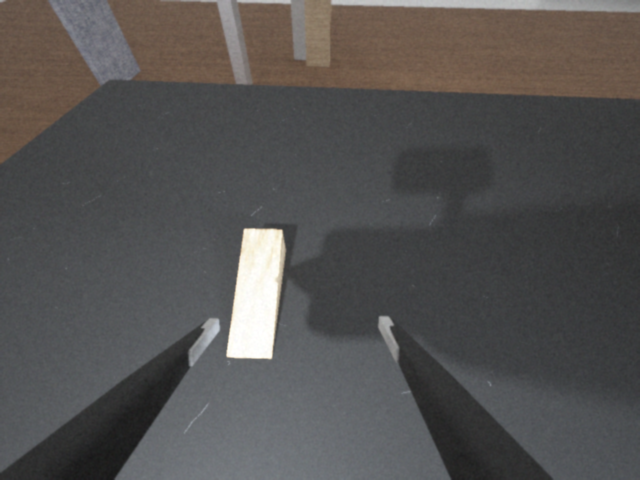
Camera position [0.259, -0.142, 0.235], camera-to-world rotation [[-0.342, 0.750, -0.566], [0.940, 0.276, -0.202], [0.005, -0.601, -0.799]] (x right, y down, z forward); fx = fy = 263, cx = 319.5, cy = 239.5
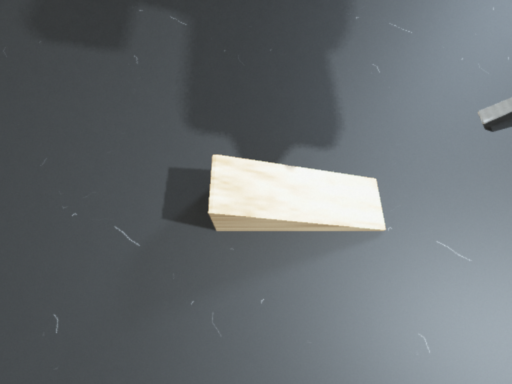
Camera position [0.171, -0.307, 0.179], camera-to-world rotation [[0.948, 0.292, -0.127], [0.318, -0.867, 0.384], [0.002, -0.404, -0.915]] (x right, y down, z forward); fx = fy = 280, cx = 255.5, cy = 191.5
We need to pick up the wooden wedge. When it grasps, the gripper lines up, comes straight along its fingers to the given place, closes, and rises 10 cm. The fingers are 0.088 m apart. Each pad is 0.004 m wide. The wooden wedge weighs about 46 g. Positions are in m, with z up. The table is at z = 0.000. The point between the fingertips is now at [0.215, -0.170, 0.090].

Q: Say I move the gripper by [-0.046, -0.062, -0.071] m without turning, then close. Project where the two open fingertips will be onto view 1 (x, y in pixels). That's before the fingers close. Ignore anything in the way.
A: [212, 281] and [309, 279]

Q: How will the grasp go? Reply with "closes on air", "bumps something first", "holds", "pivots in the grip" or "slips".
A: holds
